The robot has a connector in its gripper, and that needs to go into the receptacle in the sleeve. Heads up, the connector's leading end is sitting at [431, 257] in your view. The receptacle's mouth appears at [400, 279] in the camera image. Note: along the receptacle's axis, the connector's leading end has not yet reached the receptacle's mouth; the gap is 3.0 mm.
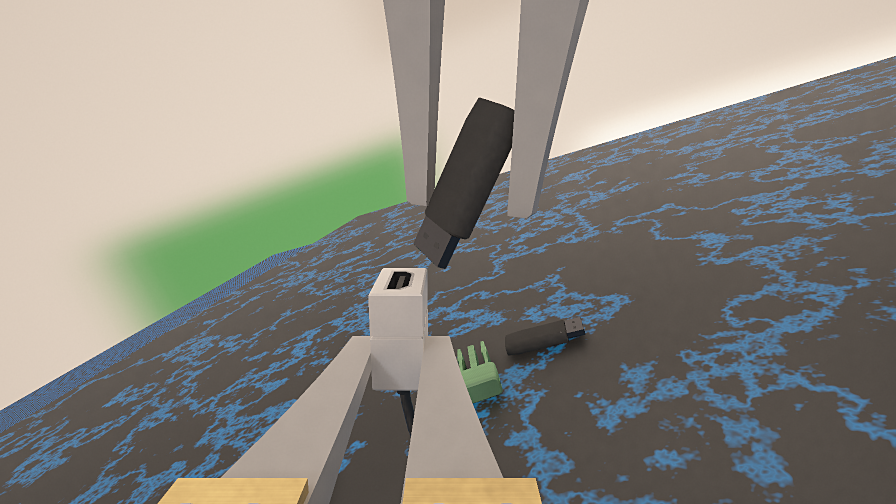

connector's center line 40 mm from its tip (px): [497, 112]
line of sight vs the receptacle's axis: 73.0 degrees
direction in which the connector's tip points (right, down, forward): [-0.41, 0.88, 0.22]
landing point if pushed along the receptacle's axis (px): [431, 268]
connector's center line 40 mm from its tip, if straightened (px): [429, 96]

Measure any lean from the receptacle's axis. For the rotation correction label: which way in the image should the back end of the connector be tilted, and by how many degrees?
Left, 24.3°

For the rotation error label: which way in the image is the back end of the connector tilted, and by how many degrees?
Right, 24.3°

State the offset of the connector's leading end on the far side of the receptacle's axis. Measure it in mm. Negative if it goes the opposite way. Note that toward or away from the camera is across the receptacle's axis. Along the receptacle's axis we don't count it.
9.6

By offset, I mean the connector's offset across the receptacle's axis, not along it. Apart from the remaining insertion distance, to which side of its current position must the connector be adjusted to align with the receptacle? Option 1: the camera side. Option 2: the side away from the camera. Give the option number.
1

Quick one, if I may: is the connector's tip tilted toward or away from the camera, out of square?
Away

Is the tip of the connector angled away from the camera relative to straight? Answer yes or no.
yes

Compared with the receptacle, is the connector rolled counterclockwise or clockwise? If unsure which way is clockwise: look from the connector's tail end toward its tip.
counterclockwise
